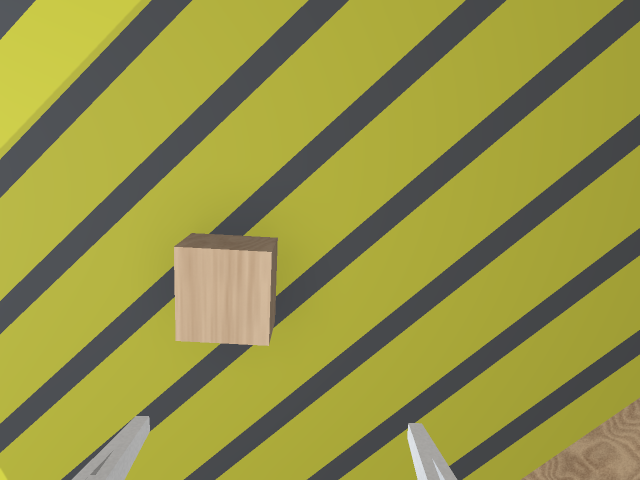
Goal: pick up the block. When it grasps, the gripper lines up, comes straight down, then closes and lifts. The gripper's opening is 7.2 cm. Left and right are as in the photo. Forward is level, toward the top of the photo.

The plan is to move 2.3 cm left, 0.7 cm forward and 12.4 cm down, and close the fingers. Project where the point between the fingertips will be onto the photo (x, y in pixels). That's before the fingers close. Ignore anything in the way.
(257, 270)

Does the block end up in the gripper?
No.

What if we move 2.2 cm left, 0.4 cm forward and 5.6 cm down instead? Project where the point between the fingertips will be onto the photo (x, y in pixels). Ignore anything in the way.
(236, 330)

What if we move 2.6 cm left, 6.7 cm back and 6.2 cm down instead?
(236, 471)

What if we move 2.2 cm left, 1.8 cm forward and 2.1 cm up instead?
(171, 413)
